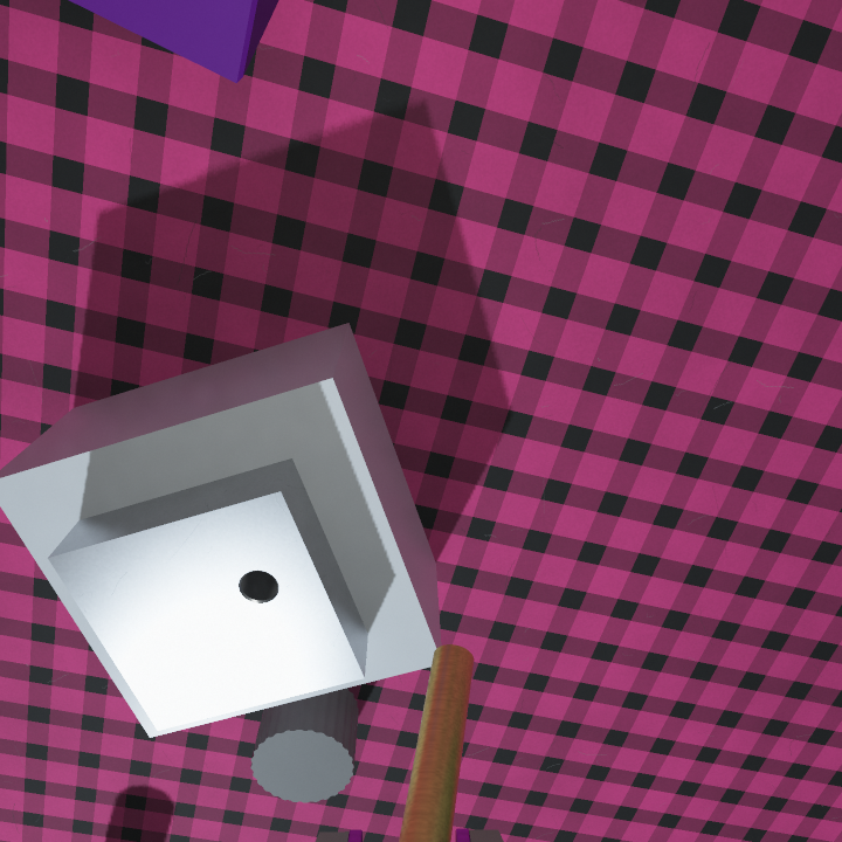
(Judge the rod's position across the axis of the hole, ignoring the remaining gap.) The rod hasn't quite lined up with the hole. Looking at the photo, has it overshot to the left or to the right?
It has overshot to the right.
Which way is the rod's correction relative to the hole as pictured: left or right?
Left
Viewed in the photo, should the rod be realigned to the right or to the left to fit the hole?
Left
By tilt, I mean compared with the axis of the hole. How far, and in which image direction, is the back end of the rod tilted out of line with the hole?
9° to the left
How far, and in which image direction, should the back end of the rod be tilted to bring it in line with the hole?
9° to the right
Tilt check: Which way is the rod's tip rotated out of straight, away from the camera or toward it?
The tip is rotated 13° toward the camera.
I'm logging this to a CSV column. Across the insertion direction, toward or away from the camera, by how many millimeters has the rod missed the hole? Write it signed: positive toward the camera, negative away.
15.0
